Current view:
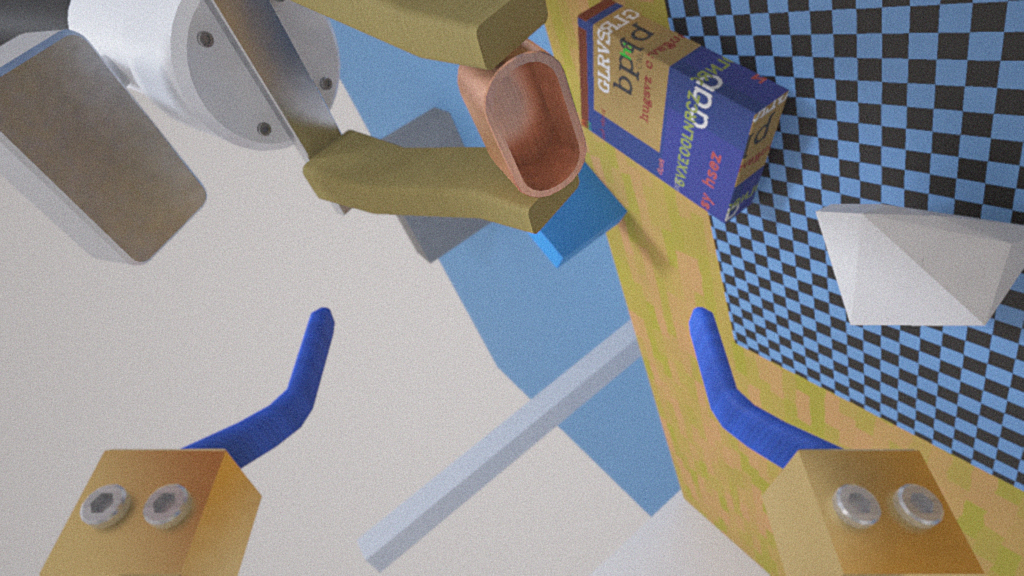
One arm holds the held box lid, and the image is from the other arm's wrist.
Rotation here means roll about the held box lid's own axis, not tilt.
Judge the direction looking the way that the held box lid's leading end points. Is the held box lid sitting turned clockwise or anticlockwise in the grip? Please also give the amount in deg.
6.5° clockwise

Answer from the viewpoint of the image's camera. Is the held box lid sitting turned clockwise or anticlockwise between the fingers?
anticlockwise
